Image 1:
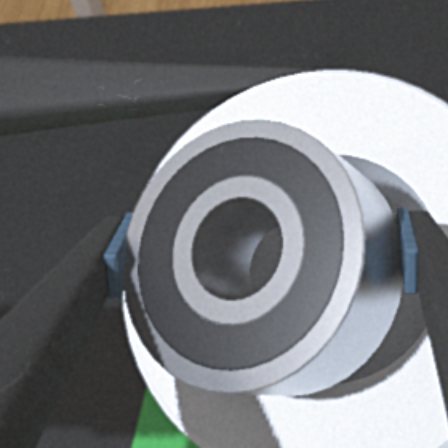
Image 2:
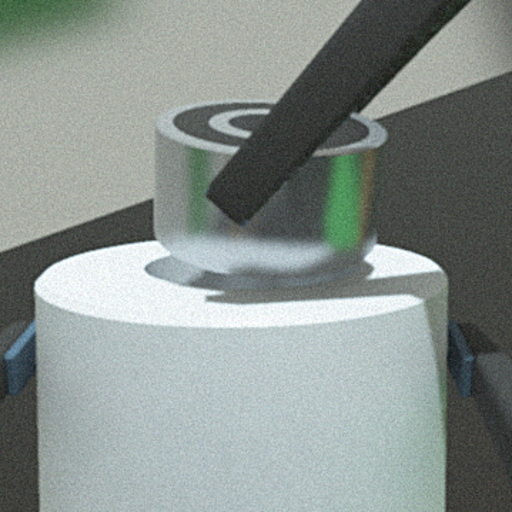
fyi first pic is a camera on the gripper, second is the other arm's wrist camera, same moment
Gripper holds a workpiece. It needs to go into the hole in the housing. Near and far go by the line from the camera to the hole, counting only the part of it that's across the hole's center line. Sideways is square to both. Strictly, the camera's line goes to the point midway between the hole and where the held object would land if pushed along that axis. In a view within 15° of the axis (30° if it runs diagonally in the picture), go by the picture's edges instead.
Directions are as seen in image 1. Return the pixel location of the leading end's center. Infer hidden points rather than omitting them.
(290, 268)
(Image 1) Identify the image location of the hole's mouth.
(327, 261)
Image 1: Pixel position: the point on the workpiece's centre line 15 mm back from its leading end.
(254, 254)
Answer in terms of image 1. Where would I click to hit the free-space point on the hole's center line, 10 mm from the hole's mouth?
(320, 248)
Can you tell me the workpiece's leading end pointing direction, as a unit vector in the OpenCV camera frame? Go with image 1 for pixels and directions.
[0.37, 0.37, 0.85]
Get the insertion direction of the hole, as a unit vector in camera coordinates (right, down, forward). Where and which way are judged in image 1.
[0.13, 0.46, 0.88]
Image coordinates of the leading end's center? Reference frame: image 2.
(266, 229)
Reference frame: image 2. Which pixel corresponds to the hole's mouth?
(252, 264)
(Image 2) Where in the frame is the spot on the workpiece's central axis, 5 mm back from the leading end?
(267, 205)
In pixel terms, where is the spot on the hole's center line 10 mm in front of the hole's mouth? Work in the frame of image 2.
(252, 216)
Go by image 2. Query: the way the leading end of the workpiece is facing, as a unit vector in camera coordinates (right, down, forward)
[-0.06, 0.95, 0.30]
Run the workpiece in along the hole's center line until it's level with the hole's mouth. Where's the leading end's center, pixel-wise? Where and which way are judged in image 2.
(266, 270)
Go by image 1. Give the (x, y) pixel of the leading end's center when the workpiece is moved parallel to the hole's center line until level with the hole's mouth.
(297, 277)
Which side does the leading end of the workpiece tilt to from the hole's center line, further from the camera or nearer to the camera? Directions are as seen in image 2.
further
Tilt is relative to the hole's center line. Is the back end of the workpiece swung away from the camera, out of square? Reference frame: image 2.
No
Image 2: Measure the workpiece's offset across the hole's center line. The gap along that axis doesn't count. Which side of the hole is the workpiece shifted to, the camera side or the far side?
The camera side, 6.1 mm.
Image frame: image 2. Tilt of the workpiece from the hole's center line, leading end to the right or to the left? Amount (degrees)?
3 degrees left
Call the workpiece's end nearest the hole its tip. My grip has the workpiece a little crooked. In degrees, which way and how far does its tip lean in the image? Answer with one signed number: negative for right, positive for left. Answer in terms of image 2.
3°
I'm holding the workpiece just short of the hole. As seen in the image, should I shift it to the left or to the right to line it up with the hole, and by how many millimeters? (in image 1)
To the right, 6.7 mm
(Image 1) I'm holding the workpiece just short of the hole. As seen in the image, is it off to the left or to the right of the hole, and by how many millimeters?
To the left, 6.7 mm
